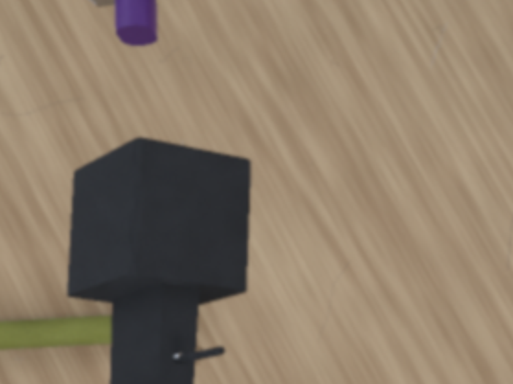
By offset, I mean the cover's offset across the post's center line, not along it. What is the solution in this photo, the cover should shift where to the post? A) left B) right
A
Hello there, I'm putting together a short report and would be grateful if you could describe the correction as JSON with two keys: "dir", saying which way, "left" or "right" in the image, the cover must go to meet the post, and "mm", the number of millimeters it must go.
{"dir": "left", "mm": 2.4}
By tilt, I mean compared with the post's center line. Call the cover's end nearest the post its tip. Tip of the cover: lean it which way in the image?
Left
